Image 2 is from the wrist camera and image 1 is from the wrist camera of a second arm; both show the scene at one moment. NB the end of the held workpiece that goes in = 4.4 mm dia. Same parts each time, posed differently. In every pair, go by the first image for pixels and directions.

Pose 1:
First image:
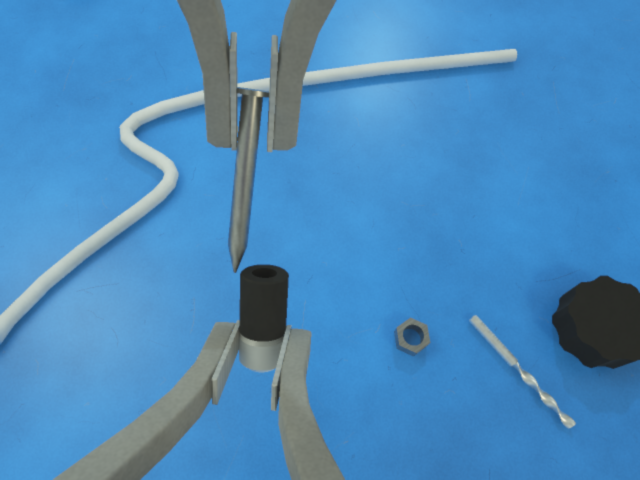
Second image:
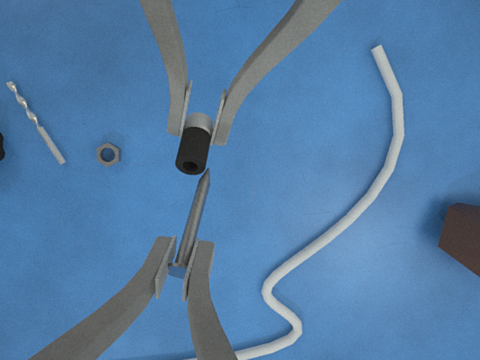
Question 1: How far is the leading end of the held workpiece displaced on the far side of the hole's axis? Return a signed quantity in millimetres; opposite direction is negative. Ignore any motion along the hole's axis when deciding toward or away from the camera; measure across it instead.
-0.3

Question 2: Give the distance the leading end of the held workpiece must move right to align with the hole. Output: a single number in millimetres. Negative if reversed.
+6.8
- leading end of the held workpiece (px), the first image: [234, 272]
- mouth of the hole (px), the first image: [264, 272]
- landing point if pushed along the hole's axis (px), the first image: [234, 272]
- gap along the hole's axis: 0.2 mm

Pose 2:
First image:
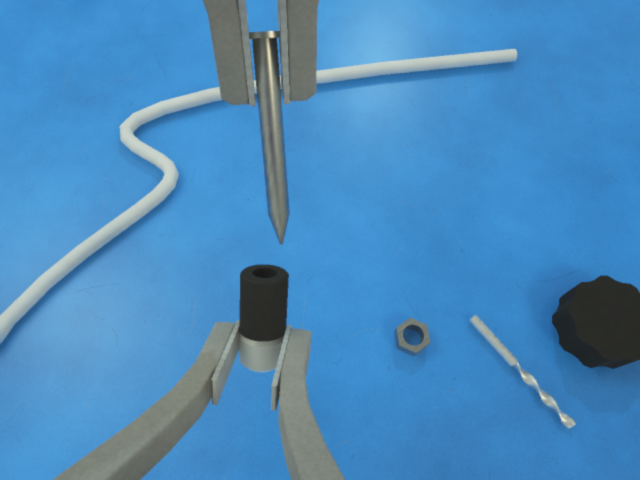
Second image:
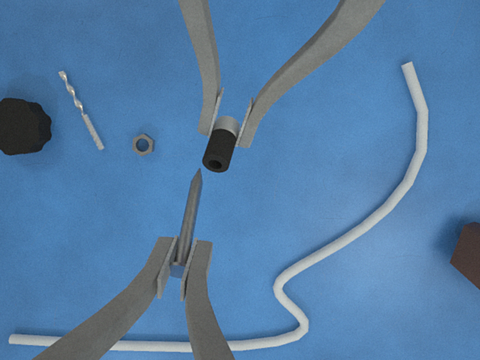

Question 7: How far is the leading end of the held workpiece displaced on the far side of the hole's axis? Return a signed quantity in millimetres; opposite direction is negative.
-10.2

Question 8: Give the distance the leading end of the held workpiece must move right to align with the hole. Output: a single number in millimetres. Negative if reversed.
-3.4
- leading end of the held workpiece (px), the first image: [281, 244]
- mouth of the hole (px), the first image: [264, 272]
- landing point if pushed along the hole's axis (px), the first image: [279, 292]
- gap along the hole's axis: 10.9 mm

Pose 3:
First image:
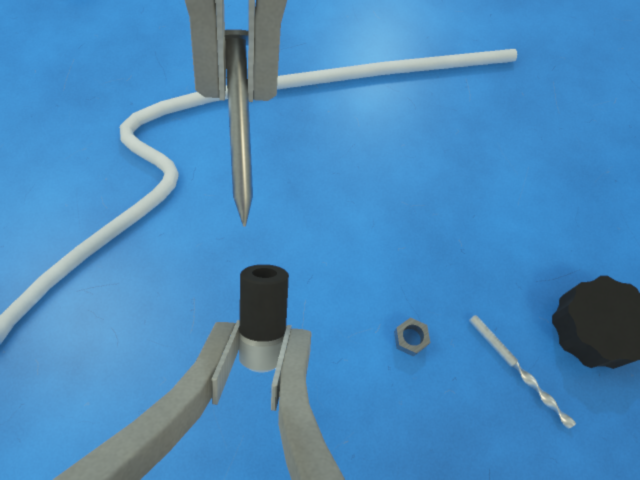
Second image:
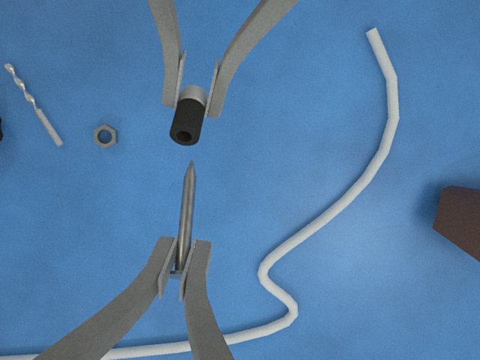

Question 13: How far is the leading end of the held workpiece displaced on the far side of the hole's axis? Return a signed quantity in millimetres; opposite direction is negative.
-0.5

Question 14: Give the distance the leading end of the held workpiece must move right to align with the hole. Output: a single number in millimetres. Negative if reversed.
+4.8
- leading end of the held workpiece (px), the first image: [244, 226]
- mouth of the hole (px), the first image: [264, 272]
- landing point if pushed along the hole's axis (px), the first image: [243, 273]
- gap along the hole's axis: 11.3 mm

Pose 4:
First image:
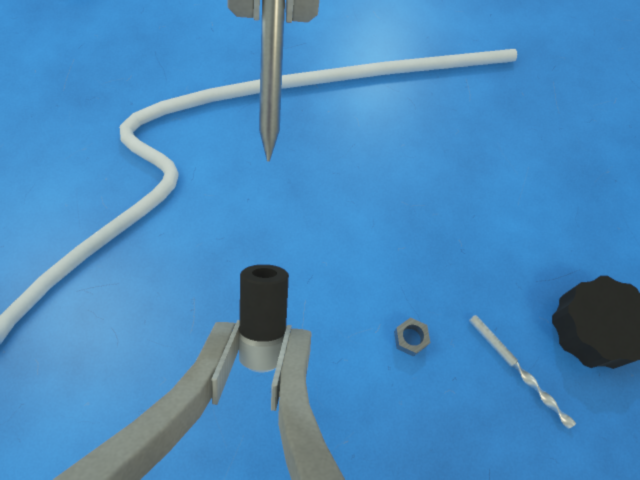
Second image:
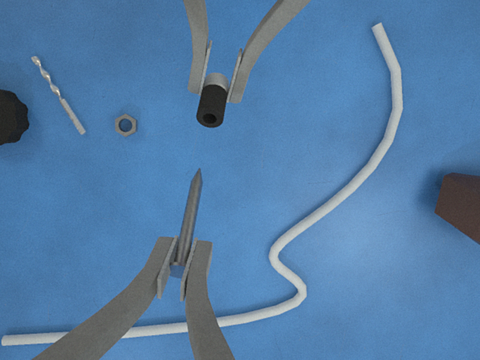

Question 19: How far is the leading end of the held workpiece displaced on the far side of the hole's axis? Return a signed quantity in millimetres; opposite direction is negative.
0.0

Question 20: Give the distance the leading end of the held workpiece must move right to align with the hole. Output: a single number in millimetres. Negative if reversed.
0.0
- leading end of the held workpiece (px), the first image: [268, 161]
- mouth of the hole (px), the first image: [264, 272]
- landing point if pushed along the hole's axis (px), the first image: [264, 272]
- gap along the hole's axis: 25.9 mm
